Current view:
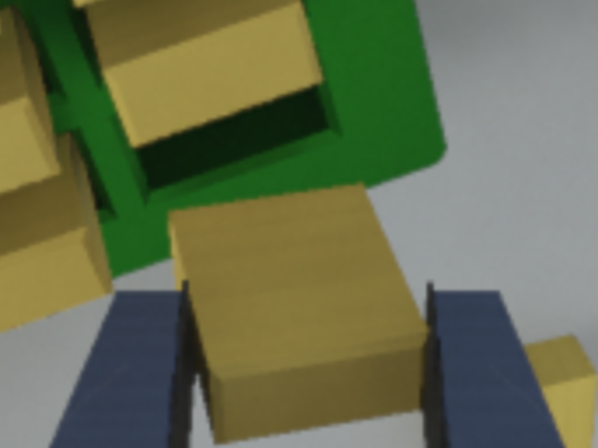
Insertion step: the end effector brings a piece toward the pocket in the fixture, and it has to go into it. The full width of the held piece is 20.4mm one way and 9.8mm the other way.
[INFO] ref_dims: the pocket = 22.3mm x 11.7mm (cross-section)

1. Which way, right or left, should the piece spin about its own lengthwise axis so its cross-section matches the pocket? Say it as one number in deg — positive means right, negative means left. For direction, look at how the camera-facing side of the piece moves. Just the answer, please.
-13

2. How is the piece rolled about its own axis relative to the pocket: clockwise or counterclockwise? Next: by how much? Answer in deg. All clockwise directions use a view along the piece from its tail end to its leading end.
clockwise, 13°

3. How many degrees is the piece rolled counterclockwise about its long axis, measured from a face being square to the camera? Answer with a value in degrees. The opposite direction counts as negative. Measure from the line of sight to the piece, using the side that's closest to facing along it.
-13

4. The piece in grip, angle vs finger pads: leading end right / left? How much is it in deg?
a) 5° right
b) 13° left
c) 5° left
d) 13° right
b

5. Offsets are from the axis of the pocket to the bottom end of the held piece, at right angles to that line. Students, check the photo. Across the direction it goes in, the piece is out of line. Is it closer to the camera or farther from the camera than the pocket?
Farther

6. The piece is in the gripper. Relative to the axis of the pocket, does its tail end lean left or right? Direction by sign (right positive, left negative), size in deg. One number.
-1

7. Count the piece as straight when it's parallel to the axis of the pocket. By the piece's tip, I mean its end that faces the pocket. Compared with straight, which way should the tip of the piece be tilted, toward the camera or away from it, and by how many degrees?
Toward the camera, 2°

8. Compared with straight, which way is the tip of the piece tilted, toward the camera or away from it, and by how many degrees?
Away from the camera, 2°
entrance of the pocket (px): (229, 127)
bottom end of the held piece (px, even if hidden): (266, 230)
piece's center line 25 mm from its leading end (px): (320, 388)
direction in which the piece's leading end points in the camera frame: [-0.21, -0.57, 0.79]
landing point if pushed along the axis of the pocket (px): (230, 135)
